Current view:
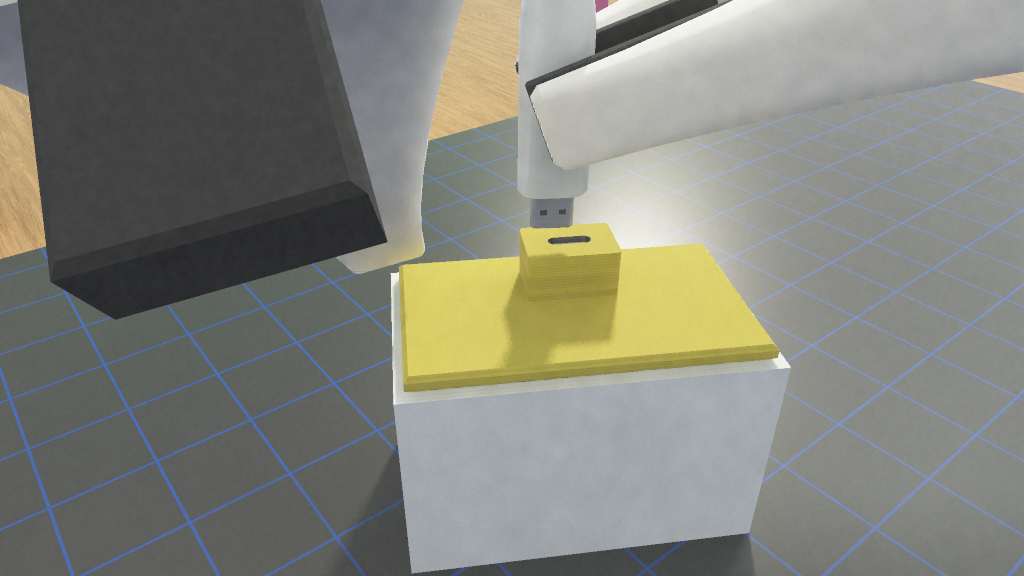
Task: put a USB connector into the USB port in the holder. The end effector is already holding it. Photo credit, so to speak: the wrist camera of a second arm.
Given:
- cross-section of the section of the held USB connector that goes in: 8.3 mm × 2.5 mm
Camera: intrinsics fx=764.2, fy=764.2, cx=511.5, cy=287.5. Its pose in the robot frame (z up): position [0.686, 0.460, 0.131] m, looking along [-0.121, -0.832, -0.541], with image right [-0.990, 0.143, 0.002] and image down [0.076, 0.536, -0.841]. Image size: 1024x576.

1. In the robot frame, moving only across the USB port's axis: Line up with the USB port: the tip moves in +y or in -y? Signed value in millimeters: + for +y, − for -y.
0
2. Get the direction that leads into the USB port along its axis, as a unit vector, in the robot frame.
[0.00, 0.00, -1.00]
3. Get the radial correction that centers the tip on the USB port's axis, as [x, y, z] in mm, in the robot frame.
[-3.8, -0.5, 0.0]
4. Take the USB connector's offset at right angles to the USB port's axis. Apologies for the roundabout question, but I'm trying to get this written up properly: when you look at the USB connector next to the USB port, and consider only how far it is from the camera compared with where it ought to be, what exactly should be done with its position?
Move it farther from the camera
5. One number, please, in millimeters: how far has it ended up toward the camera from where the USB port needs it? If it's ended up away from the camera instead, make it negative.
+1 mm
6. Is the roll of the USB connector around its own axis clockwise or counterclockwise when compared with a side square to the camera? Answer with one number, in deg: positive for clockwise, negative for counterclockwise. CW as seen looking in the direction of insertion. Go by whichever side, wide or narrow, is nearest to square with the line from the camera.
-11.6
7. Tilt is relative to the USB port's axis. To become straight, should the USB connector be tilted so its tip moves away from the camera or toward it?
It should be tilted so its tip moves away from the camera.
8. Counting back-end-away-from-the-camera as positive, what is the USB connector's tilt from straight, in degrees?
5.7 degrees
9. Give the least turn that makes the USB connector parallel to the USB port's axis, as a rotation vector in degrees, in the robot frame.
[-6, 1, 0]
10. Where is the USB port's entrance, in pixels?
(569, 240)
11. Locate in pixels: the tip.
(551, 226)
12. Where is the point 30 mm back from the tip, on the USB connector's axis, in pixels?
(556, 66)
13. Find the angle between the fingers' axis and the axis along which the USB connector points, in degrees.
69.1 degrees
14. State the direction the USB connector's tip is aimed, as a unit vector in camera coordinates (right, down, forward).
[-0.01, 0.89, 0.45]
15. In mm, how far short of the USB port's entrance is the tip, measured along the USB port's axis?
4 mm
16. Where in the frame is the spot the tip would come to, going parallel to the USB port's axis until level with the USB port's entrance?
(550, 242)
